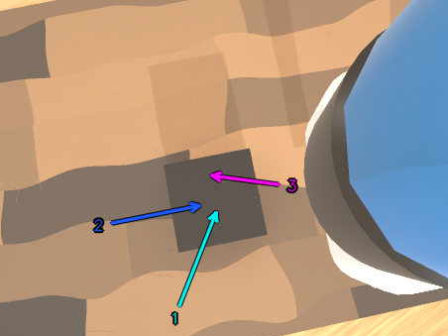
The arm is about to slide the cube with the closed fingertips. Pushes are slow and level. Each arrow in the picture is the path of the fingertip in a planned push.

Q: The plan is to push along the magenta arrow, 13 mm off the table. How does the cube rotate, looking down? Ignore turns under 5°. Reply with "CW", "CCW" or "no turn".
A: CCW
